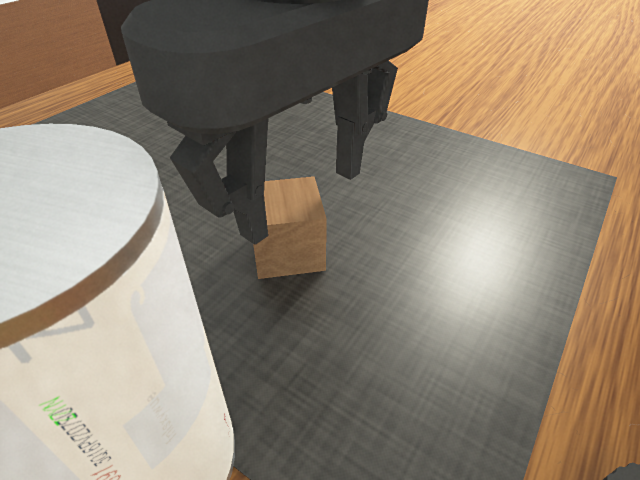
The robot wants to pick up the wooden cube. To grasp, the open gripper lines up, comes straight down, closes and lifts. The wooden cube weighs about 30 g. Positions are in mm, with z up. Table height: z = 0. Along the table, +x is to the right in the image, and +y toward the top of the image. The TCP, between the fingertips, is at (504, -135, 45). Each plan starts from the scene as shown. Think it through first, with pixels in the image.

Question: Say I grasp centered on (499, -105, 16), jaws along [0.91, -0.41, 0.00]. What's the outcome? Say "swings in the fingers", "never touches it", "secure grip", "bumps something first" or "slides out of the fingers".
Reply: Open fingertips: (256, 198) and (345, 223)
Their height above the table: 16 mm
Way in: clear.
The fingers overlap it by 21 mm from their tips.
They meet a corner or a slope.
That's too steep for friction to hold.
Answer: slides out of the fingers

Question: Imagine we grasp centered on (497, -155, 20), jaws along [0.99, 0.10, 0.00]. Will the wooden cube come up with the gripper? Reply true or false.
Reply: Open fingertips: (230, 272) and (348, 264)
Their height above the table: 20 mm
Way in: clear.
Between the pads: nothing. They close 8 mm to the side of it.
Answer: false

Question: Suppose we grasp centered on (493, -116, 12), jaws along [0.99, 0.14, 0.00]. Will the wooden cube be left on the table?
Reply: Open fingertips: (236, 232) and (337, 223)
Their height above the table: 12 mm
Way in: clear.
The fingers overlap it by 25 mm from their tips.
Width at the pads: 36 mm
Once gripped, the pads press on it head-on.
Weight: about 30 g
Center of mass: (286, 227), 7 mm horizontally from the middle of where it's gripped
The pads can hold that.
Answer: No
